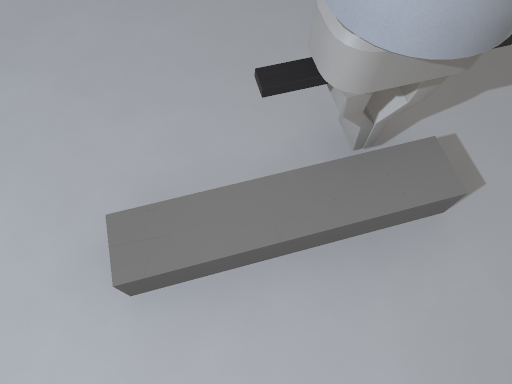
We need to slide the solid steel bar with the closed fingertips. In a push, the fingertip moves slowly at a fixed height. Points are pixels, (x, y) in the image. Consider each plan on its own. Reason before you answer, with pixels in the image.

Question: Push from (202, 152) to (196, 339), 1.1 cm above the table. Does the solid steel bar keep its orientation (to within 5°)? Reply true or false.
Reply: Center of mass: (287, 213)
Looking along the push, its line passes 4.4 cm right of the center of mass.
Pushing on the right turns it counterclockwise.
Answer: false

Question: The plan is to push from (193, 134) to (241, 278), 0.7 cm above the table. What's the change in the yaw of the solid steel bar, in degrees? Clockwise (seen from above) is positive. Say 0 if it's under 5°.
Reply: Center of mass: (287, 213)
Looking along the push, its line passes 3.2 cm right of the center of mass.
Pushing on the right turns it counterclockwise.
Answer: -32

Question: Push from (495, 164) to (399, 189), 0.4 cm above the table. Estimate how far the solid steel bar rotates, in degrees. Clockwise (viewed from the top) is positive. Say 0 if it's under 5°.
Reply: Center of mass: (287, 213)
Looking along the push, its line passes 0.1 cm right of the center of mass.
That leaves almost no lever to turn it.
Answer: 0
